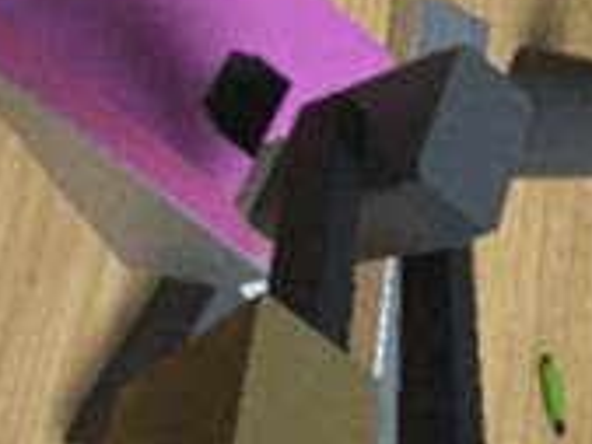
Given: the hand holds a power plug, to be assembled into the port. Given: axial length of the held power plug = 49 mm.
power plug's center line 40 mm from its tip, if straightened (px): [437, 141]
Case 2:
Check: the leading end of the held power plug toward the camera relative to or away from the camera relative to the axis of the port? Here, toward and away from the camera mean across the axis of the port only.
toward
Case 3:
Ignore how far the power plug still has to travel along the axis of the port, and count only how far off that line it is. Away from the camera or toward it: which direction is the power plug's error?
Toward the camera.
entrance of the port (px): [245, 98]
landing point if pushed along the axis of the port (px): [240, 207]
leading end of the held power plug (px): [276, 195]
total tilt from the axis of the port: 1.1 deg
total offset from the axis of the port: 18.1 mm
